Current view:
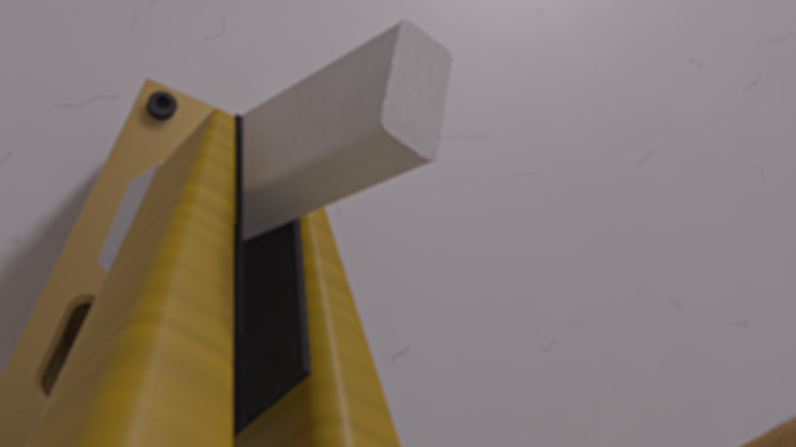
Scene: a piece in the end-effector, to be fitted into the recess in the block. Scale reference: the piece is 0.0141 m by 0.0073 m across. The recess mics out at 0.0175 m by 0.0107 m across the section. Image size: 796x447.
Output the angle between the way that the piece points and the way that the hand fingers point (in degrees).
65
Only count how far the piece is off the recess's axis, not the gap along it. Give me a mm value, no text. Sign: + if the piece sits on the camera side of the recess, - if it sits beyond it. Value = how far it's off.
-4.5
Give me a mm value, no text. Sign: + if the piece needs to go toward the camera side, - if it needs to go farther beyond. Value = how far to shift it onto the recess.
4.5
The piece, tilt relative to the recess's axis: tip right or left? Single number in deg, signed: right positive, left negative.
-21
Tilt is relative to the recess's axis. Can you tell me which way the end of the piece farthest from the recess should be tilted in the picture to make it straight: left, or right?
Left
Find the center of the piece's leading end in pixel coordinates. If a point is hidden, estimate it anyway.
(134, 230)
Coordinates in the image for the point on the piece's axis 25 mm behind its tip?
(231, 182)
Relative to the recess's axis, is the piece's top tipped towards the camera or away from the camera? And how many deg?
2 degrees towards
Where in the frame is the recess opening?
(86, 352)
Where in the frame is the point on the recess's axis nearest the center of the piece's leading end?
(123, 258)
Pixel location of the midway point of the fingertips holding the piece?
(233, 164)
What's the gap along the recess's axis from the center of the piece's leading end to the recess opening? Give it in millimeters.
39.8 mm
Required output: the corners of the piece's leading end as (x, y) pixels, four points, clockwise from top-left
(130, 176), (170, 200), (139, 288), (95, 263)
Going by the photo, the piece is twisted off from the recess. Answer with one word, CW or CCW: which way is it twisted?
CCW
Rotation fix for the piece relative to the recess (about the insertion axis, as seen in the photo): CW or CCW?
CW
